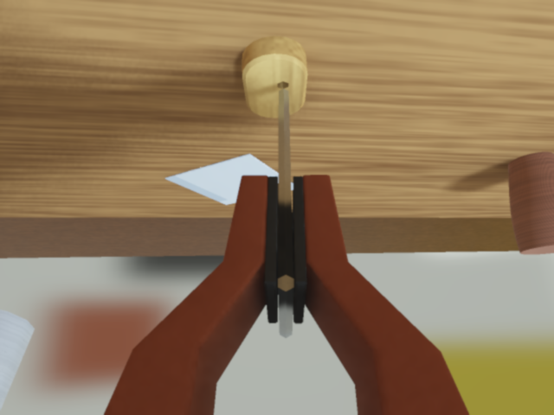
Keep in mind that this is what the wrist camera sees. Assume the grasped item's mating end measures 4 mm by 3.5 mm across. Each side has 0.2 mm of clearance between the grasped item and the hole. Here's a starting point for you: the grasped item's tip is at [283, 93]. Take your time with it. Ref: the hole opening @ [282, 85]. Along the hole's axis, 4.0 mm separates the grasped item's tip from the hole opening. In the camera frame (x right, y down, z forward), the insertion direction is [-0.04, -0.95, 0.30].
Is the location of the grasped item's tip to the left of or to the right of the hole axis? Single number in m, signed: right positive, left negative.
0.000
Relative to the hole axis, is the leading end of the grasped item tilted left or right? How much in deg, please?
1° right
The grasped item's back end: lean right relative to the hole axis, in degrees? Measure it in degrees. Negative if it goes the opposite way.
-1
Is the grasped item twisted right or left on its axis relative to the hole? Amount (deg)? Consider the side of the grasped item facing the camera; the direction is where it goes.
Hard to tell from this view: probably between 17° left and 17° right. A closer look or another angle would help.
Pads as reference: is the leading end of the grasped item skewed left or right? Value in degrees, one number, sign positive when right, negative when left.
-1
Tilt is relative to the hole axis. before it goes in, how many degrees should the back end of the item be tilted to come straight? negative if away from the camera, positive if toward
-22°
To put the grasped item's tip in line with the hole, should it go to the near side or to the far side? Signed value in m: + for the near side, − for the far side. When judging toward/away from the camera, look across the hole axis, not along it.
-0.001
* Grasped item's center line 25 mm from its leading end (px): [284, 141]
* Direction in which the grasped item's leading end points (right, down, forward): [0.00, -0.78, 0.63]
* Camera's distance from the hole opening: 13.8 cm
